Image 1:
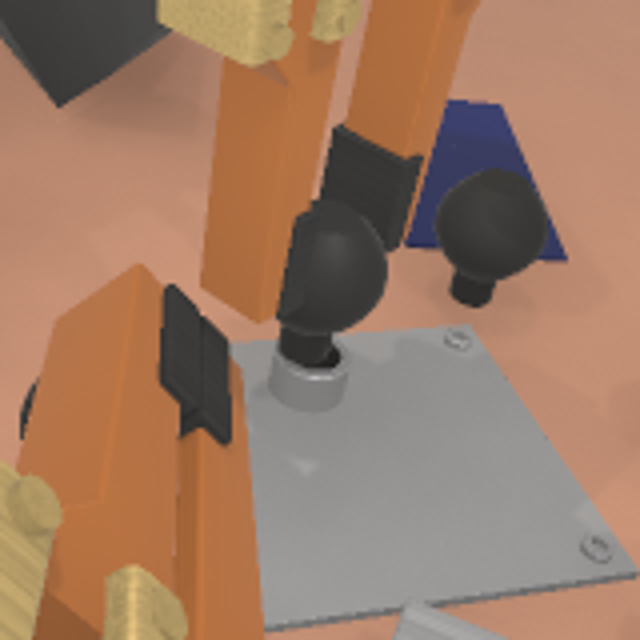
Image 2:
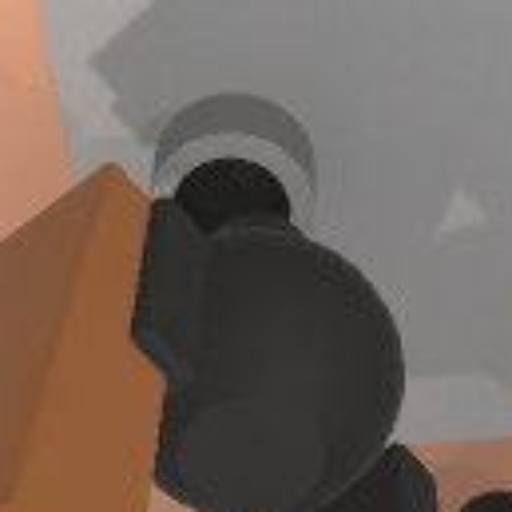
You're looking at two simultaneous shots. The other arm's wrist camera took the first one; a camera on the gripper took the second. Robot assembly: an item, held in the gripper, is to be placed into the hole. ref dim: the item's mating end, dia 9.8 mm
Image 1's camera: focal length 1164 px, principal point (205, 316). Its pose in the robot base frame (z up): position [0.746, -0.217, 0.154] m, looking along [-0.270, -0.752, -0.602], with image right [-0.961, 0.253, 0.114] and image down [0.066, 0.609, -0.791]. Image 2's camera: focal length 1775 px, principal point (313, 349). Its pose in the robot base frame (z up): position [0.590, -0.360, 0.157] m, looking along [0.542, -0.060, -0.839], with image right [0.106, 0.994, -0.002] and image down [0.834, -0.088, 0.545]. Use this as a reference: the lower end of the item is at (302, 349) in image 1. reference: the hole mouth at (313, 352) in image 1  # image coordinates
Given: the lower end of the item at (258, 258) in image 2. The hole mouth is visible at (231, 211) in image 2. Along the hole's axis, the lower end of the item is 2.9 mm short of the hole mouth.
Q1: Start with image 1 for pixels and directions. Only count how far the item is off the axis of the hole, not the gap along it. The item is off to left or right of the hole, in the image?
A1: Left
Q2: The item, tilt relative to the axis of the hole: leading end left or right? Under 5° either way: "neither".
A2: neither
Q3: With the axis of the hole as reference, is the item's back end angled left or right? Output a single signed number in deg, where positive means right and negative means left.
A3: 0
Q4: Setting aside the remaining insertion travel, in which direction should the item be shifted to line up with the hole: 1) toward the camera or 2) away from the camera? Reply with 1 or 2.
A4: 2
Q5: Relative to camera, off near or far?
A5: Near
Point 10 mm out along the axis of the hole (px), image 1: (322, 311)
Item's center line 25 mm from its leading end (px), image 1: (325, 240)
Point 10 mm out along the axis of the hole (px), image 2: (226, 267)
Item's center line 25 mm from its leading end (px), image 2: (252, 419)
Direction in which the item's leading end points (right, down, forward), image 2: [-0.01, -0.55, 0.84]
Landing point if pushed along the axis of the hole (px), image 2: (259, 242)
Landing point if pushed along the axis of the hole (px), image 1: (300, 361)
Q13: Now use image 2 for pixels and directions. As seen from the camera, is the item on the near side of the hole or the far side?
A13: far
